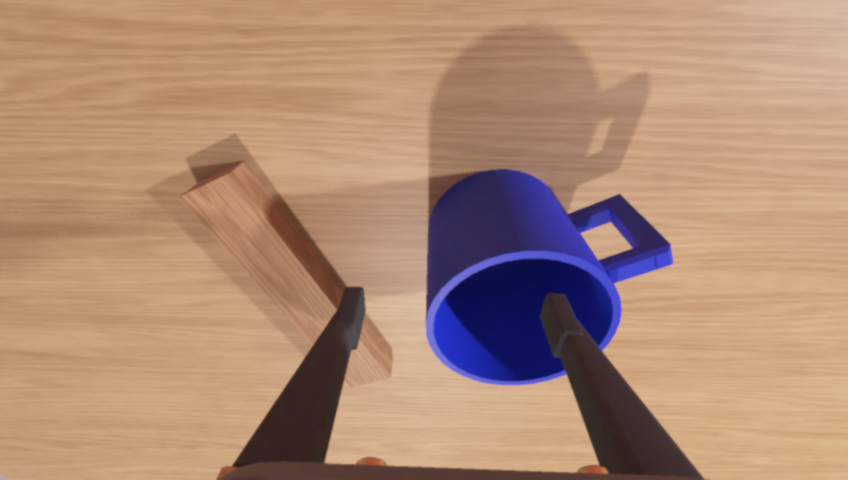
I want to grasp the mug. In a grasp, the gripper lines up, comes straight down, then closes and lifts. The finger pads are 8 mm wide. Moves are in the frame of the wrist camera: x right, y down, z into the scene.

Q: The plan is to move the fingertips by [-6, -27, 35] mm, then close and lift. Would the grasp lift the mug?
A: No.

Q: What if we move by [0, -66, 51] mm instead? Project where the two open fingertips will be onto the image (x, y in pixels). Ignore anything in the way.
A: [383, 139] and [505, 143]

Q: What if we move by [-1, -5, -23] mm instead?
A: [345, 295] and [570, 303]

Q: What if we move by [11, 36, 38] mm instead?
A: [406, 366] and [538, 371]

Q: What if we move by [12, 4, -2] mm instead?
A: [401, 312] and [581, 318]
